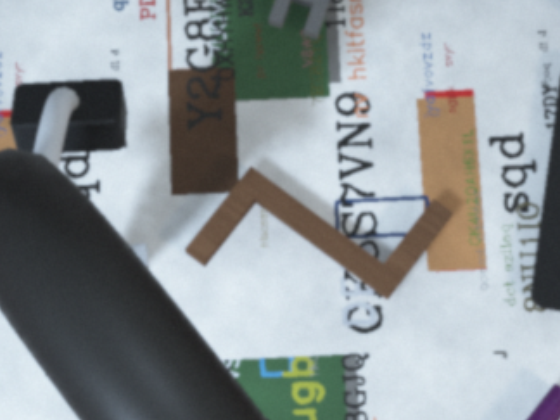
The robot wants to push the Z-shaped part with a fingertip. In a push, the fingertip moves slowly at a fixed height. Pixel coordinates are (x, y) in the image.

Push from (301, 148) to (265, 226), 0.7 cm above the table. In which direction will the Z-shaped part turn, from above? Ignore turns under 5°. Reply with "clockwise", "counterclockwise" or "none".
counterclockwise

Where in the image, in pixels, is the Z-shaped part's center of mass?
(319, 232)

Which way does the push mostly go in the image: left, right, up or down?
down
